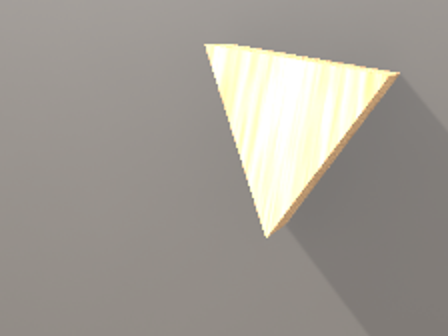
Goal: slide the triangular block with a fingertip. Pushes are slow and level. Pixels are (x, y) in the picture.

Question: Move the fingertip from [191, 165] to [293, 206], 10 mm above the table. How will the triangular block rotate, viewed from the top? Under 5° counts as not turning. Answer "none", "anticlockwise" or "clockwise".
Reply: anticlockwise

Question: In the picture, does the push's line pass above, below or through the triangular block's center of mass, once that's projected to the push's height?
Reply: Below it
